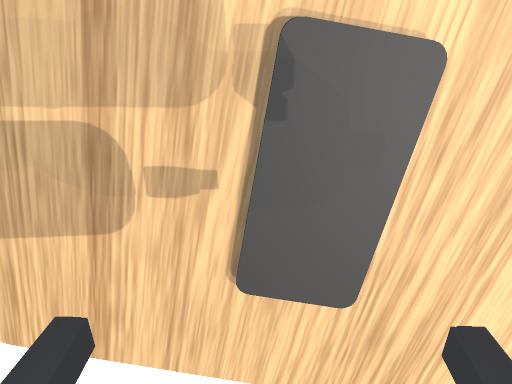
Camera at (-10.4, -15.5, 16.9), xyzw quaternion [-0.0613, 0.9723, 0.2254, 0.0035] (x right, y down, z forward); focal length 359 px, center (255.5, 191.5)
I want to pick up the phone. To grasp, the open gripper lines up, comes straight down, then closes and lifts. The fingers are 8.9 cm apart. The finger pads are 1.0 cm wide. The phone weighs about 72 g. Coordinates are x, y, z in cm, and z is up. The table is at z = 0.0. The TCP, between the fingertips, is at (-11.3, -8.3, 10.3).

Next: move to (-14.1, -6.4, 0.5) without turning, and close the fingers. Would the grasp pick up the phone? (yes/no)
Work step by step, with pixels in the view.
Open fingertips: (231, 216) and (402, 219)
Their height above the table: 0.5 cm
Way in: clear.
The fingers overlap it by 0.4 cm from their tips.
Width at the pads: 7.2 cm
Once gripped, the pads press on it about 10° from head-on.
Weight: about 72 g
Center of mass: (323, 185), 1.9 cm horizontally from the middle of where it's gripped
The pads can hold that.
Answer: yes

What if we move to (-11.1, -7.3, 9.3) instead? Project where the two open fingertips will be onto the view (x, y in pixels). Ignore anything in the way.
(105, 330) and (413, 337)

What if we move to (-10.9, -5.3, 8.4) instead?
(113, 351) and (377, 358)

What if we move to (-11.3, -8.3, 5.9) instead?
(145, 236) and (391, 240)
